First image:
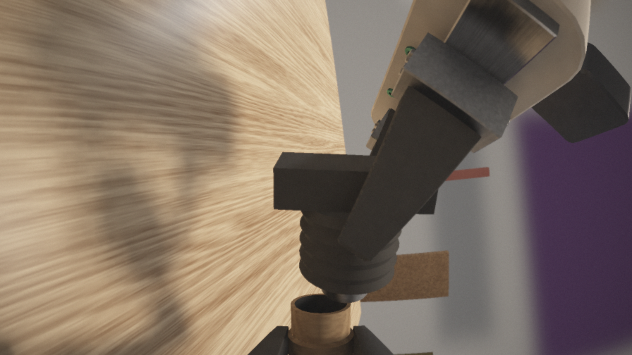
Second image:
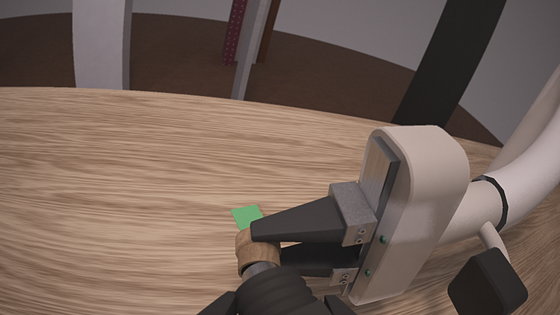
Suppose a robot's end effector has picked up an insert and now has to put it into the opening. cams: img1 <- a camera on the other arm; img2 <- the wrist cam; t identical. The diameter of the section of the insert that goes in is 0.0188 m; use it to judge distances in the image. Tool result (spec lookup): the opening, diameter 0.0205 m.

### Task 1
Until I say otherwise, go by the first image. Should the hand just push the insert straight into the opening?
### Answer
Not yet. Swing the insert's tail end 3.4° to the left and 19.3° further from the camera, pivoting on its tip. Shift the insert 9 mm to the left and 1 mm nearer to the camera. Then slide it straight in.
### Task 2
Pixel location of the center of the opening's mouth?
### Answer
[320, 303]
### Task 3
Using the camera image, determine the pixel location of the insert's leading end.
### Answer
[344, 288]
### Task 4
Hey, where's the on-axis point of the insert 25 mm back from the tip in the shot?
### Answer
[350, 232]
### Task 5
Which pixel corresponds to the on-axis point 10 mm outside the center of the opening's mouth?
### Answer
[320, 279]
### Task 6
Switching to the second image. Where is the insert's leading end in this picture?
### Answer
[258, 272]
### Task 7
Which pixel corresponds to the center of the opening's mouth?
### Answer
[259, 272]
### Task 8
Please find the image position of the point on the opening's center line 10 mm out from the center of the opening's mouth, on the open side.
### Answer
[260, 288]
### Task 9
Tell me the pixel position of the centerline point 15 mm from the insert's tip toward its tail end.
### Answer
[270, 296]
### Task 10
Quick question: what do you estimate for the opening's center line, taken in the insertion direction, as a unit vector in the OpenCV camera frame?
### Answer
[-0.10, -0.56, 0.82]
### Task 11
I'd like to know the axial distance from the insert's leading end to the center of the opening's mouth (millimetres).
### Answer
6
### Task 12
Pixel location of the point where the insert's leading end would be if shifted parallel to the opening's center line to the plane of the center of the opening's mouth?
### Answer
[258, 263]
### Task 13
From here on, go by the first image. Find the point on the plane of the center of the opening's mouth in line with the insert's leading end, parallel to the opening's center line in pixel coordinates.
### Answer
[344, 302]
